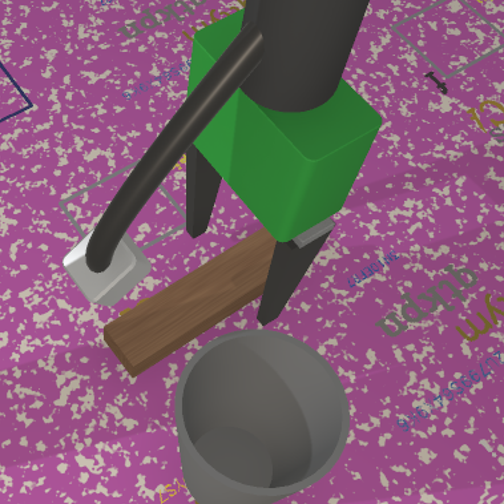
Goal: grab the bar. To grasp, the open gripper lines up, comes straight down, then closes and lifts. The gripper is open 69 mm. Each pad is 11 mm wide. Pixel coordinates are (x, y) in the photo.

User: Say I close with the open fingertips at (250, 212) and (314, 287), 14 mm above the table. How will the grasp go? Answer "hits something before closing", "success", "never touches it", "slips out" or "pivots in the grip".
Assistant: success
